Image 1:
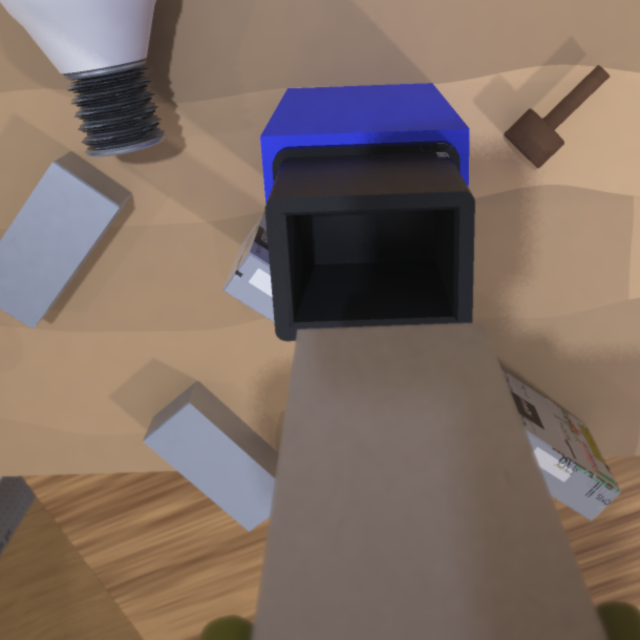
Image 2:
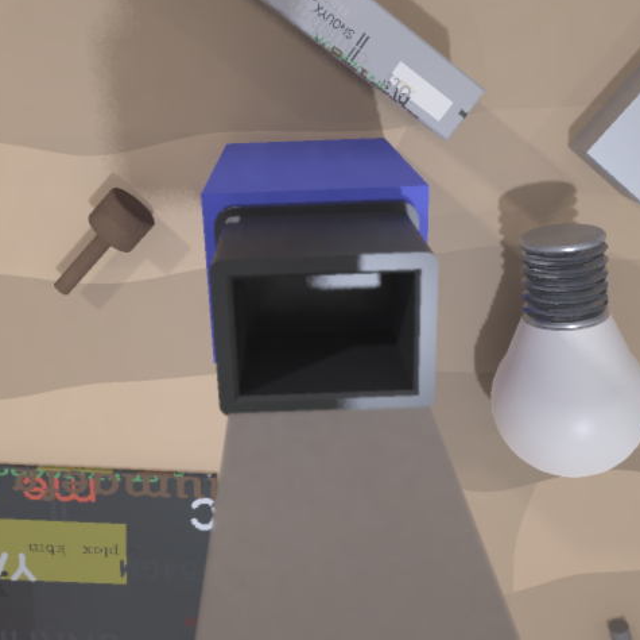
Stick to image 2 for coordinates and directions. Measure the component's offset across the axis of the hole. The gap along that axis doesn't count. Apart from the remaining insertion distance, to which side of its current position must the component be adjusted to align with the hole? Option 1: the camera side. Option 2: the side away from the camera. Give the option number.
1

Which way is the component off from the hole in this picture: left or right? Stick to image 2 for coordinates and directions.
left

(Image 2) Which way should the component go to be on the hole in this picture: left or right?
right

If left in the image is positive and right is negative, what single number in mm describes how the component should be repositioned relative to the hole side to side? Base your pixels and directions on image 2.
-2 mm
